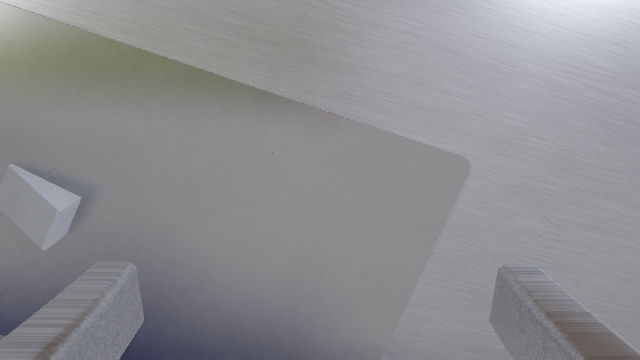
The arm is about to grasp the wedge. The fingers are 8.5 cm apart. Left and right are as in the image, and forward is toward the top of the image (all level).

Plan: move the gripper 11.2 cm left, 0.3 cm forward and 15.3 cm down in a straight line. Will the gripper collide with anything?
No
